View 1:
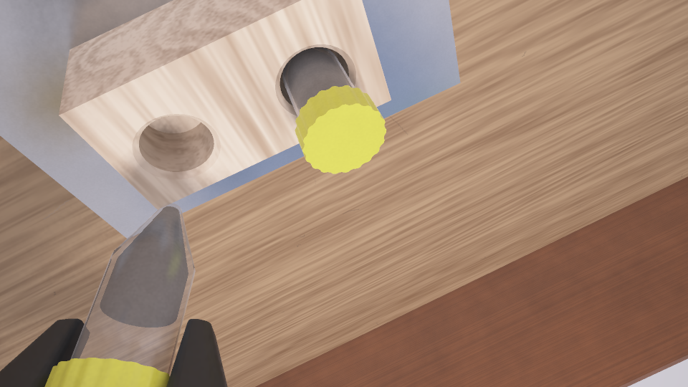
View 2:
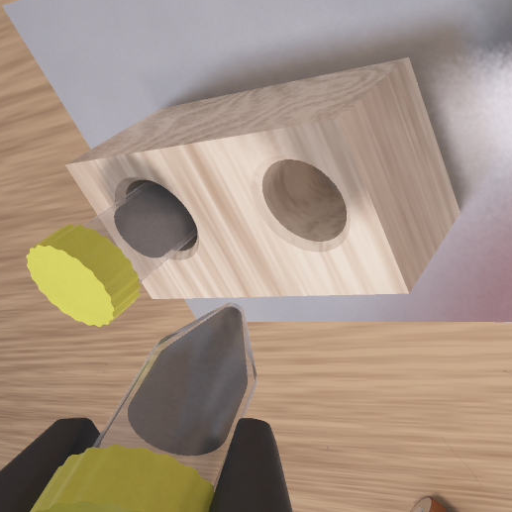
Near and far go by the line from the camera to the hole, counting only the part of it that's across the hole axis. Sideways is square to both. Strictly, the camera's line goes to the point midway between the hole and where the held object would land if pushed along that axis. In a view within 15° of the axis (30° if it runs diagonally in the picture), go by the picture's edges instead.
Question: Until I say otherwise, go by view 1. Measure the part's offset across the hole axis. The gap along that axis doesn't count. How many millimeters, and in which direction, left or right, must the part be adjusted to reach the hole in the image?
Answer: 3.1 mm, right
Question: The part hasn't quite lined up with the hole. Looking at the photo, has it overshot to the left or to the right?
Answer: It has overshot to the left.
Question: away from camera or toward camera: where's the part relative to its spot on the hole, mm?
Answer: toward camera, 5.1 mm
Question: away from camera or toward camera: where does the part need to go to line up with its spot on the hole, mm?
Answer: away from camera, 5.1 mm
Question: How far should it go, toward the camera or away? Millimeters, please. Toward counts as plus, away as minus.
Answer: -5.1 mm
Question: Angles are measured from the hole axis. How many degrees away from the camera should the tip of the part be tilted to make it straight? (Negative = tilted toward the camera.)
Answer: 7°
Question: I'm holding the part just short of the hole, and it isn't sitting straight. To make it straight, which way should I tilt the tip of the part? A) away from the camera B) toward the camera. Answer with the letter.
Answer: A
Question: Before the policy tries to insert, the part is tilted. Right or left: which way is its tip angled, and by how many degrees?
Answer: Right, 18 degrees
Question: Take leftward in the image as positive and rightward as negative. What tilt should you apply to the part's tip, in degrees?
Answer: 18°
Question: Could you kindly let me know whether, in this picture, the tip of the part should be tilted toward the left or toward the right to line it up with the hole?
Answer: The tip should be tilted toward the left.
